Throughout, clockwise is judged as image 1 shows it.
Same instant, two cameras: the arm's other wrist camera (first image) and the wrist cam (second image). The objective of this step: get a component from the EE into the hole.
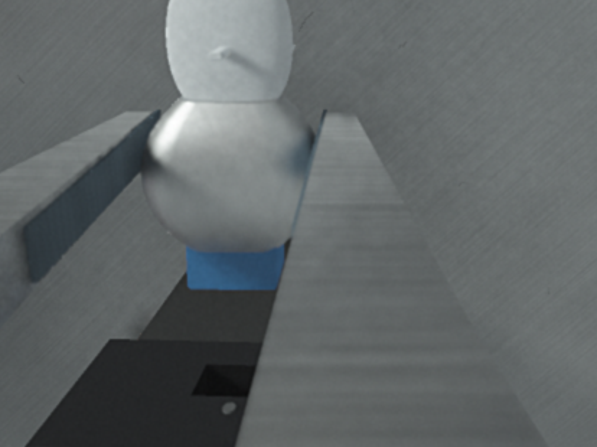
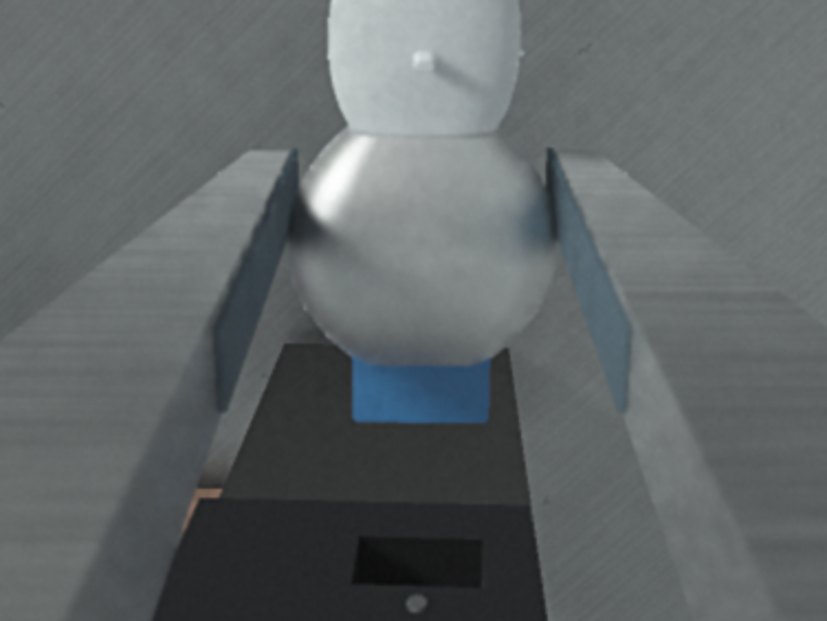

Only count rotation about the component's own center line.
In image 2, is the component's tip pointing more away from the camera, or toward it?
away
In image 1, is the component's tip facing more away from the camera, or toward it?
away
